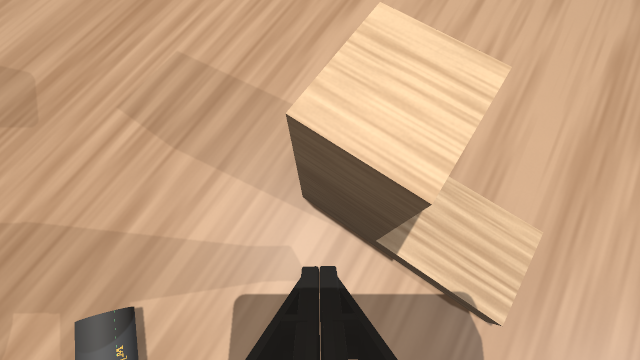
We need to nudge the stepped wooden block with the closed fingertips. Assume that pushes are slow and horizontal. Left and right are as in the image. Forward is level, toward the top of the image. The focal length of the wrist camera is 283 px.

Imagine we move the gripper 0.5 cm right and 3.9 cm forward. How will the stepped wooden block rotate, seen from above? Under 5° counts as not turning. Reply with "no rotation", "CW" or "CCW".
CW
